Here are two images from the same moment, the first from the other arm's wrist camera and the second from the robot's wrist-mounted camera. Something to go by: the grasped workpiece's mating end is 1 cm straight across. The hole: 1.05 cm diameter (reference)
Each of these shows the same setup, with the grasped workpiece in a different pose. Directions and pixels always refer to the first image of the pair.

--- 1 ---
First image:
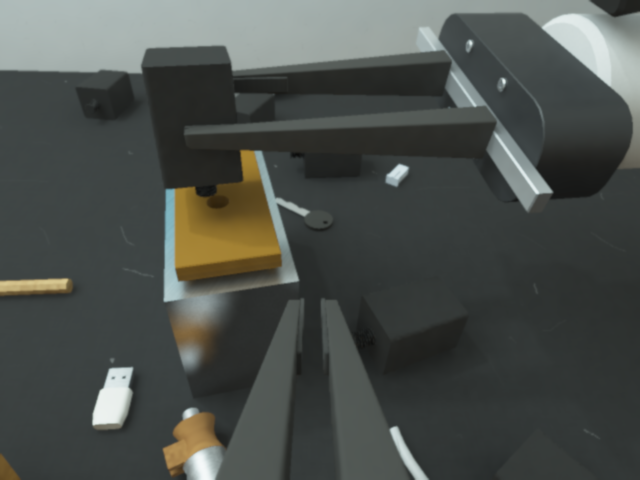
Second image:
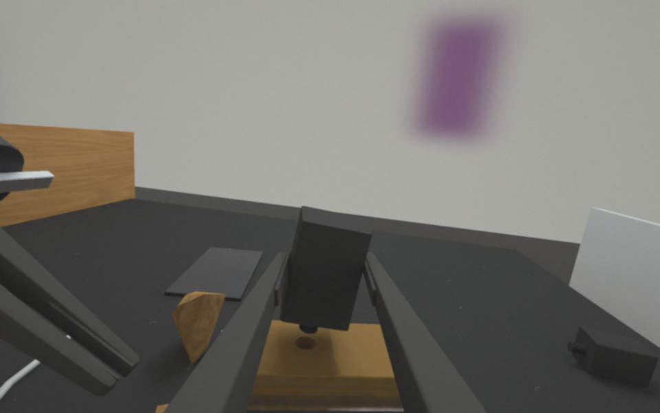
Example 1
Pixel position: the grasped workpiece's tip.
(206, 192)
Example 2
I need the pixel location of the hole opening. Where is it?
(217, 201)
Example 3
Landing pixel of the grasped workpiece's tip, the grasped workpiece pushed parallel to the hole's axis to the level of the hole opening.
(208, 201)
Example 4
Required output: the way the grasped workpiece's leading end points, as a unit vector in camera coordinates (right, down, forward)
[-0.01, 0.82, 0.57]

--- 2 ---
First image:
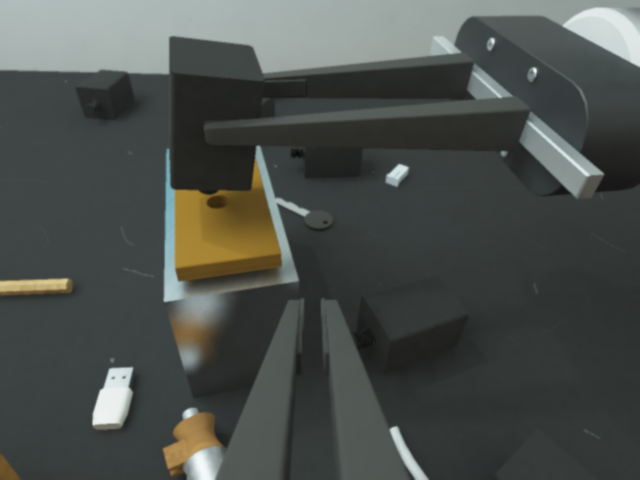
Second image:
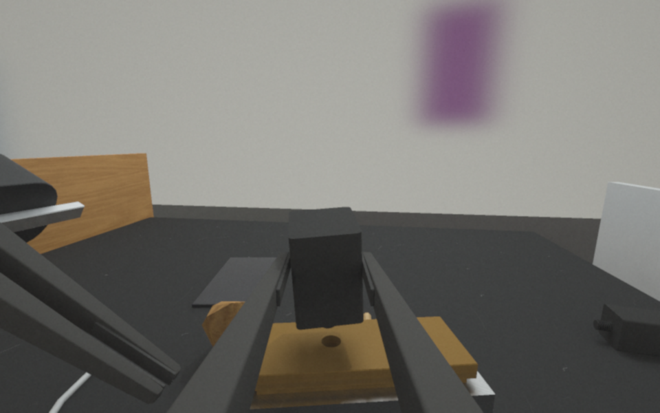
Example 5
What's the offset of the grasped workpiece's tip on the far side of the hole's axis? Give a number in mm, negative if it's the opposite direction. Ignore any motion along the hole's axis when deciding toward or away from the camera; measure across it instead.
-1.3
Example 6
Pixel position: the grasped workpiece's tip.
(208, 188)
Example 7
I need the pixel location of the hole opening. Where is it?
(217, 201)
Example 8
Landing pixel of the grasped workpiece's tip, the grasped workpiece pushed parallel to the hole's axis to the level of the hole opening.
(210, 204)
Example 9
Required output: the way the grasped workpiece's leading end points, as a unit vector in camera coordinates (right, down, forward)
[-0.21, 0.72, 0.67]

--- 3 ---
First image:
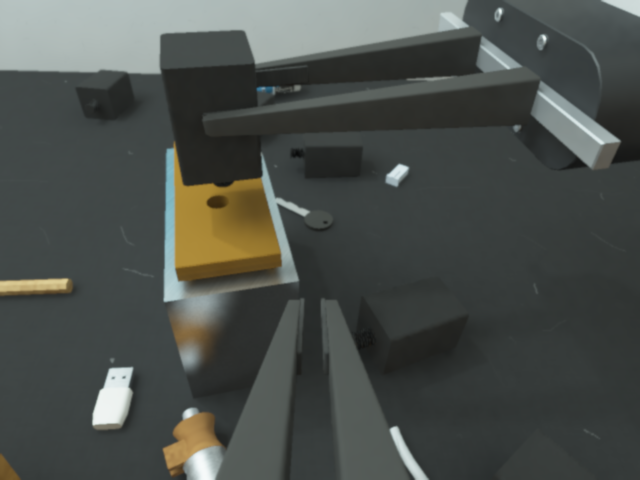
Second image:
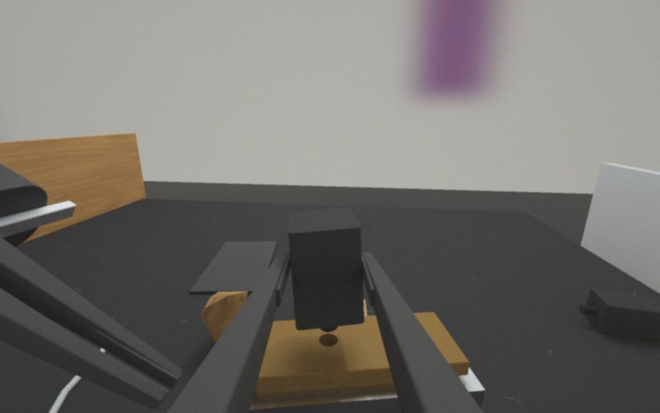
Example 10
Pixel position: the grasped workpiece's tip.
(223, 181)
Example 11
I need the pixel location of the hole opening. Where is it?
(217, 201)
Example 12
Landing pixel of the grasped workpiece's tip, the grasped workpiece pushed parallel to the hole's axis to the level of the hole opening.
(225, 201)
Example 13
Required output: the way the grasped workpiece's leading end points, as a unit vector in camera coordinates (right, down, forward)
[-0.04, 0.71, 0.70]

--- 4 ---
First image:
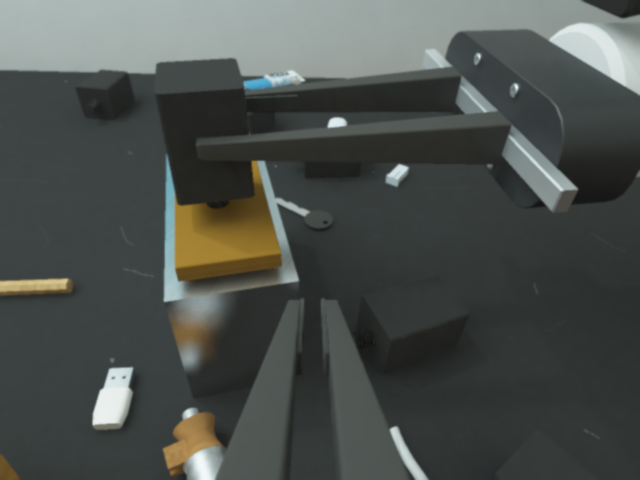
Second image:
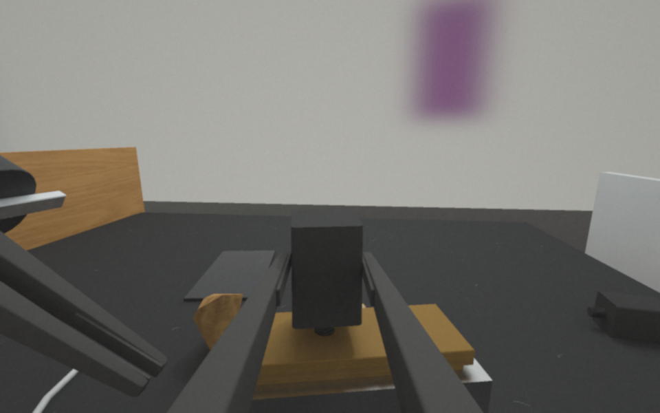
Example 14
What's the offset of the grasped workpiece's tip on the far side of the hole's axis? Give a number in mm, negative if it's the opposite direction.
0.0
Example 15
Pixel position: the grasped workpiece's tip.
(217, 201)
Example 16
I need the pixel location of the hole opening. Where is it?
(217, 201)
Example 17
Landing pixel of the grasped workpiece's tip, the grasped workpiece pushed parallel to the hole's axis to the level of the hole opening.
(217, 201)
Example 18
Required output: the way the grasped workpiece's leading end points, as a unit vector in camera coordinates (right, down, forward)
[-0.02, 0.75, 0.66]
